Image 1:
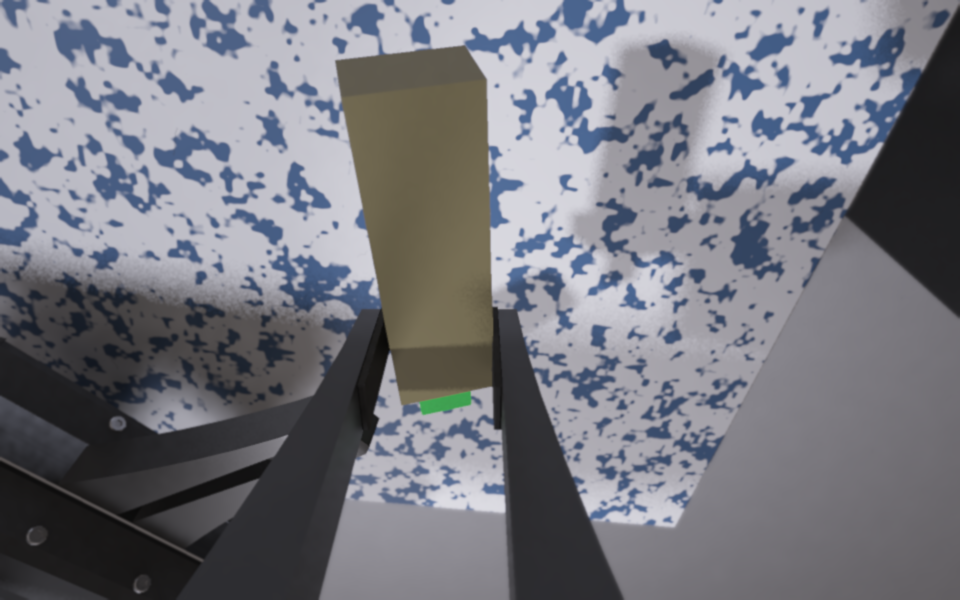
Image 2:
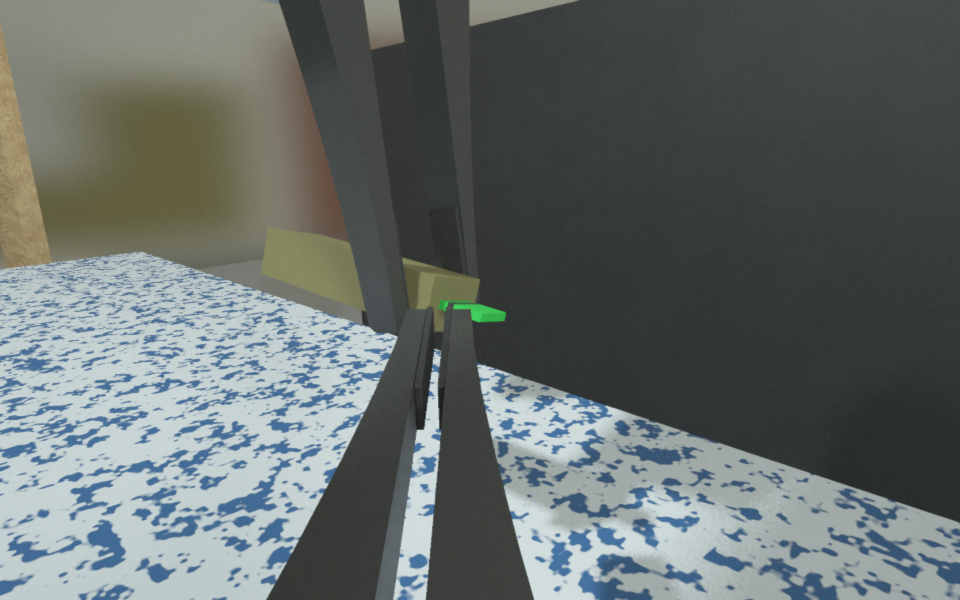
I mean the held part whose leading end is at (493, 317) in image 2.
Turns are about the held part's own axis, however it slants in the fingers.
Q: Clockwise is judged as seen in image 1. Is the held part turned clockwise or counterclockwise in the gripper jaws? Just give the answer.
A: Counterclockwise
